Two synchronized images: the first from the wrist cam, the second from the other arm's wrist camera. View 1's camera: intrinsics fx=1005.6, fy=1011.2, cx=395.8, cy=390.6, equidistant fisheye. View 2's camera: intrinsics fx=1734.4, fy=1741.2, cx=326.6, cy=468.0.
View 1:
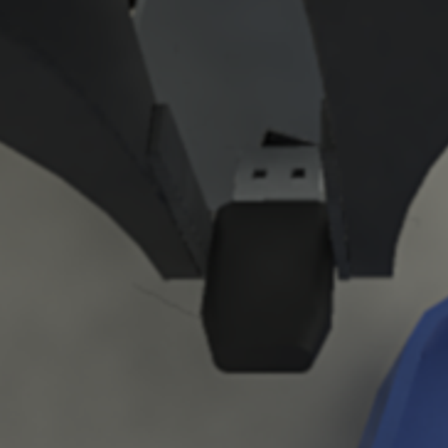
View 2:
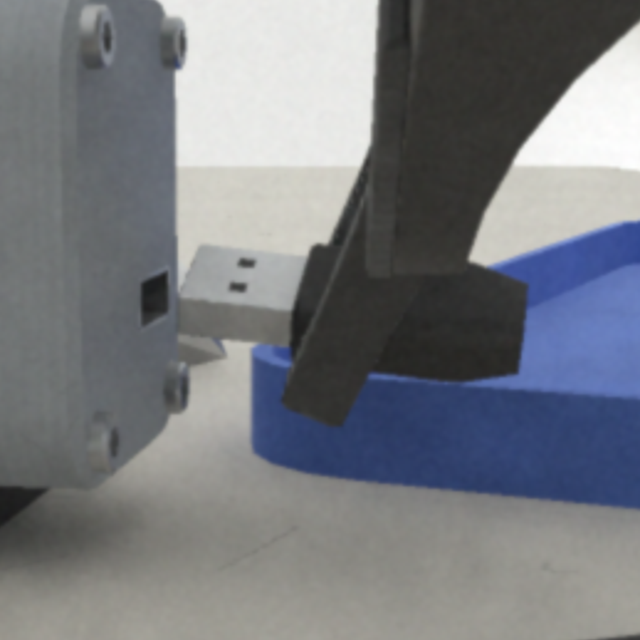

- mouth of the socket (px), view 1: [302, 153]
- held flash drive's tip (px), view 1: [283, 157]
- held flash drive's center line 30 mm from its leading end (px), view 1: [265, 325]
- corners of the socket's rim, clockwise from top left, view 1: [266, 129], [347, 153], [336, 177], [257, 154]
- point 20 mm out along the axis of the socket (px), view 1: [290, 244]
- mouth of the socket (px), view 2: [154, 298]
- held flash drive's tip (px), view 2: [187, 287]
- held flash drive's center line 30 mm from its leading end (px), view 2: [473, 322]
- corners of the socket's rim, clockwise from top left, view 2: [140, 282], [168, 269], [168, 312], [140, 328]
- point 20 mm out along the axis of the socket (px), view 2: [340, 303]
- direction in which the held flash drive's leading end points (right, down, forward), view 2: [-0.99, -0.13, 0.07]
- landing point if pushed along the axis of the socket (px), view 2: [147, 286]
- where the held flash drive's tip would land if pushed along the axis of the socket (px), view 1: [286, 139]
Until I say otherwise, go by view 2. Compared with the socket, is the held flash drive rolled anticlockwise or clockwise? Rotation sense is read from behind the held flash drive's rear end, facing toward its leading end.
anticlockwise
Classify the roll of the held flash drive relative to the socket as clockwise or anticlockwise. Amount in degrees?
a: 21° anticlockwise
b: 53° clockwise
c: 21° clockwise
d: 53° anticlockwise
a
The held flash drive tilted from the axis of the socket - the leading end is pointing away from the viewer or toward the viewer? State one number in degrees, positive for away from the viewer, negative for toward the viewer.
-3
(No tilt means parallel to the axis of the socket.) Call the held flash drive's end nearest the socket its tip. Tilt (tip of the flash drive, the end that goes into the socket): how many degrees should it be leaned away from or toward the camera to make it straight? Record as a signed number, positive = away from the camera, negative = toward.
3°
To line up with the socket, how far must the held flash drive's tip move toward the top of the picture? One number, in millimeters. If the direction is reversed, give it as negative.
-1.2
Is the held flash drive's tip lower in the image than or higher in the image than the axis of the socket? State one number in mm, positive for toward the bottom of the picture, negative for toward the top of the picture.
-1.2
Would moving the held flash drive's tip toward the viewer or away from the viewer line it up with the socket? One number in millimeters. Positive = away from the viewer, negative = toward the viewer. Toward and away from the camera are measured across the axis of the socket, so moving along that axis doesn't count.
3.1
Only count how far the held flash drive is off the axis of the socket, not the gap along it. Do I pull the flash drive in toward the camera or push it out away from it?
Push it out away from the camera, 3.1 mm.
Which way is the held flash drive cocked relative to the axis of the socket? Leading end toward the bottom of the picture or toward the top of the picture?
up
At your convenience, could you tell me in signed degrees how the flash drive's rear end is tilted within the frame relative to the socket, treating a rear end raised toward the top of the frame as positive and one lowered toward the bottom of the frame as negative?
-5°
